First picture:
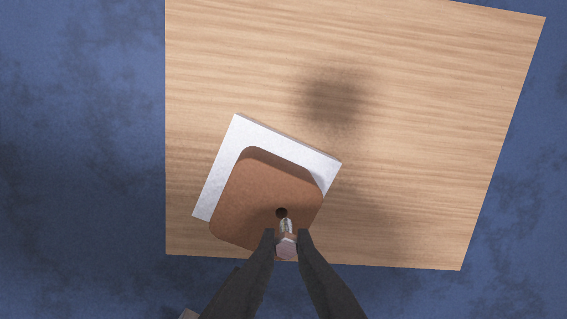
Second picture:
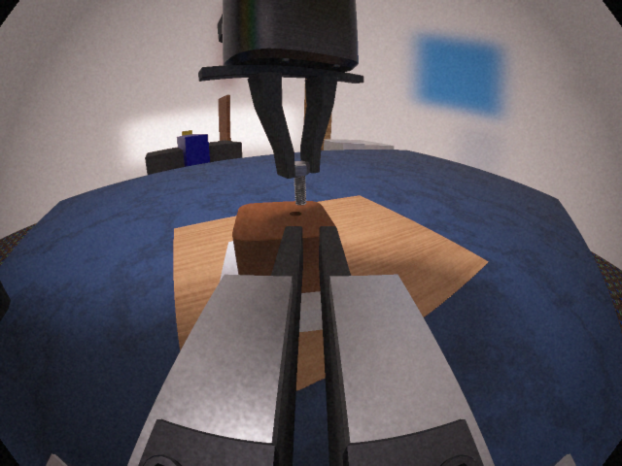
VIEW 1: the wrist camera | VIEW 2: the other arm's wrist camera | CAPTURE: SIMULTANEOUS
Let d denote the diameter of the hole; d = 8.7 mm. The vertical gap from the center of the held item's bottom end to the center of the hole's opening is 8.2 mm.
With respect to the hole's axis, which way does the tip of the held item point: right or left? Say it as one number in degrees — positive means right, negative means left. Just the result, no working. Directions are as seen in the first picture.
4
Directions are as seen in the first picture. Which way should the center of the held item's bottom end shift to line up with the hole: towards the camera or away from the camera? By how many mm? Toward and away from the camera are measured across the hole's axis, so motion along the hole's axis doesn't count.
towards, 3.2 mm
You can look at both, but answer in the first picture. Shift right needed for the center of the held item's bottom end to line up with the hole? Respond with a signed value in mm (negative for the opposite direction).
-2.0
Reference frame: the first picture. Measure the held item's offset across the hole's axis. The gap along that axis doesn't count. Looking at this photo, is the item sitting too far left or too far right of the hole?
It's sitting too far right.
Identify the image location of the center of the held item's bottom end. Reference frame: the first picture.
(285, 222)
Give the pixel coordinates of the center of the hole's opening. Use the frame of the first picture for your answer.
(281, 213)
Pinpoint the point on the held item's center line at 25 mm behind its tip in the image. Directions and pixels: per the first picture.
(286, 245)
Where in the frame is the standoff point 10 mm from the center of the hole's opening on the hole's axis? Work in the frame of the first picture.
(282, 220)
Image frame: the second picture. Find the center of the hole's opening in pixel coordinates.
(295, 213)
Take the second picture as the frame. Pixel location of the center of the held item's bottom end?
(300, 203)
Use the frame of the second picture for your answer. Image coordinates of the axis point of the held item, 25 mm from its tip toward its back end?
(299, 168)
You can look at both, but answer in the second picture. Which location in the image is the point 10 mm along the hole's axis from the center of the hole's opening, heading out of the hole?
(295, 200)
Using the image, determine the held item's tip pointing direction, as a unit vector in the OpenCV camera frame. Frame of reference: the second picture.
[0.03, 0.87, 0.49]
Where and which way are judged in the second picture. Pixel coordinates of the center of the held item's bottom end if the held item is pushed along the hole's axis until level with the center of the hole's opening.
(300, 214)
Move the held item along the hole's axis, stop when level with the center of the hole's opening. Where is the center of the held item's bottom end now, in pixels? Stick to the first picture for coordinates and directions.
(284, 216)
